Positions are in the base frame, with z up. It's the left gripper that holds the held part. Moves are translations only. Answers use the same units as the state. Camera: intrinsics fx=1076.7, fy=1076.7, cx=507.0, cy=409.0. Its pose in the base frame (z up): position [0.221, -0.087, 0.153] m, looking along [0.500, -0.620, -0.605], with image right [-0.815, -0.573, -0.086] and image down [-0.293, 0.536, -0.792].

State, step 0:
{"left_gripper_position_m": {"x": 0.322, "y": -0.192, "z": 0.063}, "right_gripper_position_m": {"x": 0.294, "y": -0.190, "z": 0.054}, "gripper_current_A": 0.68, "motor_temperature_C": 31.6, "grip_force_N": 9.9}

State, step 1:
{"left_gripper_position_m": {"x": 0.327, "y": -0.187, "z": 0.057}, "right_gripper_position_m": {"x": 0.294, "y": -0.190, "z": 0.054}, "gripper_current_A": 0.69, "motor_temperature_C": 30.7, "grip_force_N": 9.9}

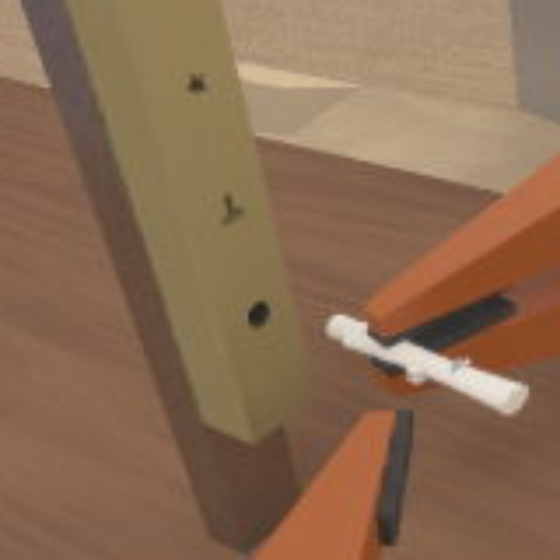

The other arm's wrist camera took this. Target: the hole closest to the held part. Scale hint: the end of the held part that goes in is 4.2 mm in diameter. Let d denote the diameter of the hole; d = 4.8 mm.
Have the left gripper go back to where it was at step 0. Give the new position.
{"x": 0.322, "y": -0.192, "z": 0.063}
